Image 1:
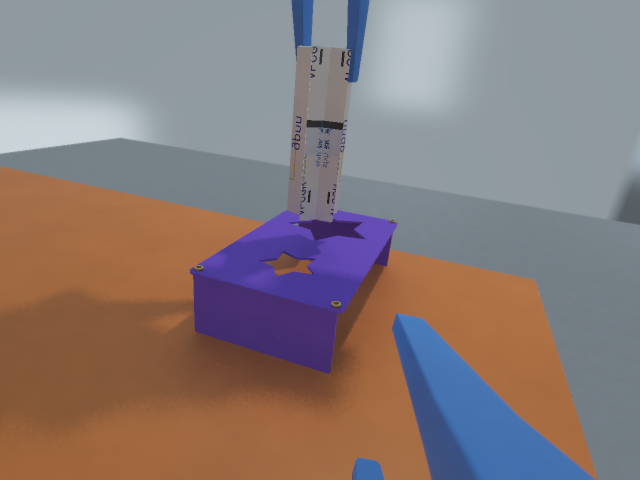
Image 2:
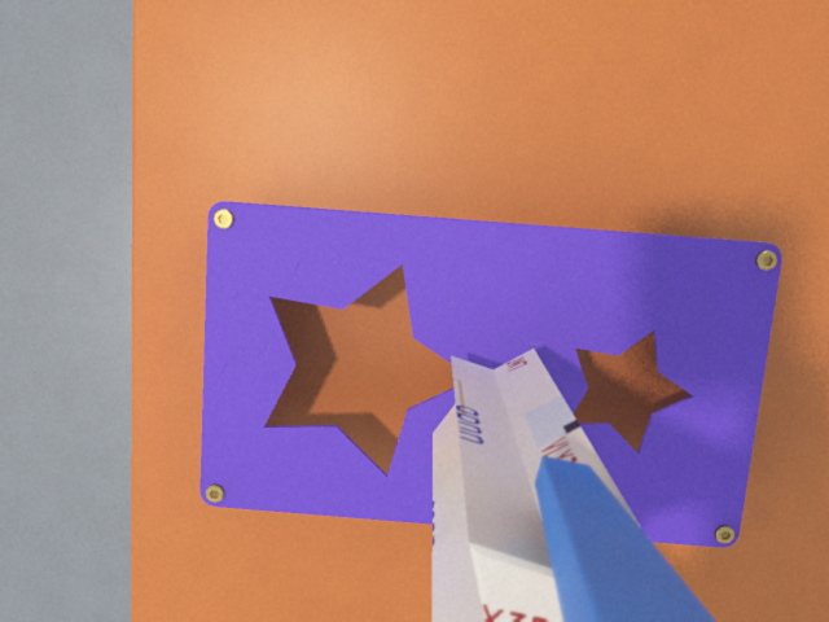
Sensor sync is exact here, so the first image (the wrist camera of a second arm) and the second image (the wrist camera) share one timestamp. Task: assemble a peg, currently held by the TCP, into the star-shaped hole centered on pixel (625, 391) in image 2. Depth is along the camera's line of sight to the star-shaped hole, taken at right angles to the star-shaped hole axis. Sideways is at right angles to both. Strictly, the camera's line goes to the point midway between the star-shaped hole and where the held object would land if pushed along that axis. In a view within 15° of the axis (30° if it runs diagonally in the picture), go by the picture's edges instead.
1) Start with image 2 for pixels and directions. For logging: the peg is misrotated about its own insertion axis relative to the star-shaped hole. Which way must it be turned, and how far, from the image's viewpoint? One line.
counterclockwise 8.2 degrees
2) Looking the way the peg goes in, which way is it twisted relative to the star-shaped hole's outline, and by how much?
Clockwise, 8.2°
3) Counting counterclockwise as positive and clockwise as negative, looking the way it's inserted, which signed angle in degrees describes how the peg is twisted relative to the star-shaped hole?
-8.2°
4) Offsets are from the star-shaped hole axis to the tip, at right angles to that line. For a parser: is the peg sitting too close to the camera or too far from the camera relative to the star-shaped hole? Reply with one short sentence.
It is too close to the camera.
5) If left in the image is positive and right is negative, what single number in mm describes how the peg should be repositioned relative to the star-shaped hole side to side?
-37 mm
